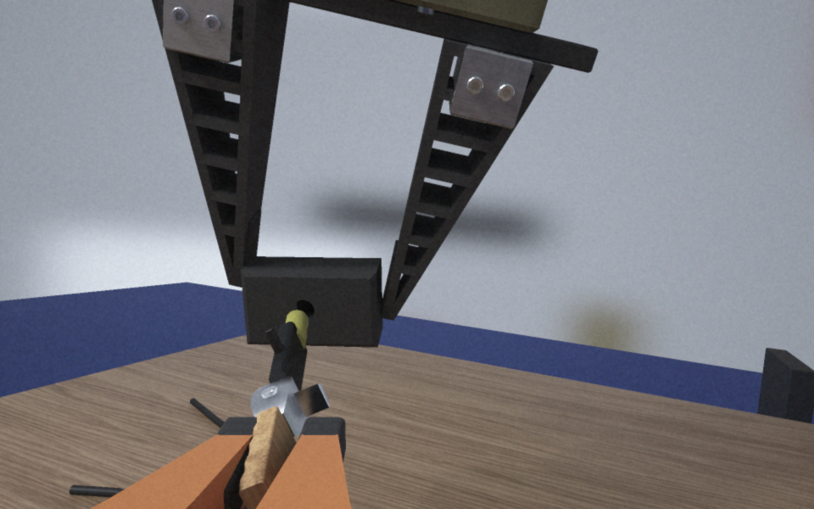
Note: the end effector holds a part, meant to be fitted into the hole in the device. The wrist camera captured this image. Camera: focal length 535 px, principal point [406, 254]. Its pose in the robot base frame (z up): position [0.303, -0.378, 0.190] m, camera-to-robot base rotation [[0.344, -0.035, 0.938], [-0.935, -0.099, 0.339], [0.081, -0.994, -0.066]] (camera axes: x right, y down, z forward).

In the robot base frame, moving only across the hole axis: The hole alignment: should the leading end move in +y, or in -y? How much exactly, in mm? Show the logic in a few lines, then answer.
Move right ≈ 0.0 mm, along [0.29, -0.96, 0.07]
Move down in the image ≈ 0.0 mm, along [0.22, 0.00, -0.97]
y: 0.0 × -0.96 + 0.0 × 0.0 = 0.0 mm
=> 0.0 mm
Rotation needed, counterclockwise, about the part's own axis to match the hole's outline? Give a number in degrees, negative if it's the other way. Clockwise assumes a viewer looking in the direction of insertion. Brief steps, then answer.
Across its leading end, its midline runs from [288, 323] to [305, 317]
Matched to the hole, that would run from [288, 320] to [306, 319]
So it's rolled about 21° counterclockwise
=> -21
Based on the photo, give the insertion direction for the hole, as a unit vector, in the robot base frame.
[0.93, 0.30, 0.21]
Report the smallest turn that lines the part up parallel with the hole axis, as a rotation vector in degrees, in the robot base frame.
[3, -2, -11]
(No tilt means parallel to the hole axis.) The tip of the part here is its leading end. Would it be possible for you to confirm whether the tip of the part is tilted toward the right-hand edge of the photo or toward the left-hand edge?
It is tilted toward the left-hand edge.
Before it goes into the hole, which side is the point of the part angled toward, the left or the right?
It's angled toward the left.
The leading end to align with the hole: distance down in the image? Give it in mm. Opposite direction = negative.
0.0
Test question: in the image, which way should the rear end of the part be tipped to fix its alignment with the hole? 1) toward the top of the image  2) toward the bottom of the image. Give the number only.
2
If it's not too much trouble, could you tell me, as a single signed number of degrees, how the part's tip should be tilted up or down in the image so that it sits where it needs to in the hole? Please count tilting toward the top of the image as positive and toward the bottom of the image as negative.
+2°
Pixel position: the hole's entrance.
[303, 310]
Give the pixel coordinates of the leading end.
[297, 320]
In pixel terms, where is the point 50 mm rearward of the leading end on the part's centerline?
[281, 405]
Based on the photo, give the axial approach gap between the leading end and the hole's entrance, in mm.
8.0 mm
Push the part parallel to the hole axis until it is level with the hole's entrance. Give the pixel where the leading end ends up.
[303, 310]
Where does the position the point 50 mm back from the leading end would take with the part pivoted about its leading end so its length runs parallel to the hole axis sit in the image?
[236, 413]
